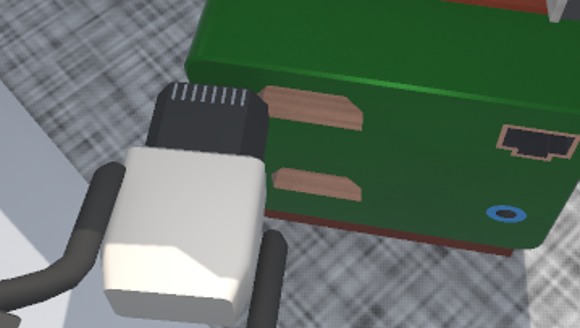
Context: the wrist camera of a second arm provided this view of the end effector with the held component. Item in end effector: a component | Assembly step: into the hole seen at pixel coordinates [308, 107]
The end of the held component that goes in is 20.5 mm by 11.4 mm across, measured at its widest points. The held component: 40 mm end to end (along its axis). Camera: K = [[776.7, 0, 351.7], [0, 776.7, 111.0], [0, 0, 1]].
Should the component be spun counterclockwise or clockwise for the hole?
Counterclockwise

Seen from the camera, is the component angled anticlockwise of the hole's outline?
No

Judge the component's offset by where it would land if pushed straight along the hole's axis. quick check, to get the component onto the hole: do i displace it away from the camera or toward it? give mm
away from the camera, 1.3 mm

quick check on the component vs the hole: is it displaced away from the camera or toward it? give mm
toward the camera, 1.3 mm

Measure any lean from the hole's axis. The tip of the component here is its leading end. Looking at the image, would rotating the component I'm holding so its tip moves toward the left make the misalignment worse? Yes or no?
Yes

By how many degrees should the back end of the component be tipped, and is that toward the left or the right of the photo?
5°, toward the left.

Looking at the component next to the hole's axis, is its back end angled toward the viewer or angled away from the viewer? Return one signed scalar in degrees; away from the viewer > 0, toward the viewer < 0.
-5

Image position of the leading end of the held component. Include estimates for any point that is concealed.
[213, 102]

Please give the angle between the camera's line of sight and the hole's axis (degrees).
61 deg

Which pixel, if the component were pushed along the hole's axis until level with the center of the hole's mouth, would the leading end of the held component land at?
[220, 80]
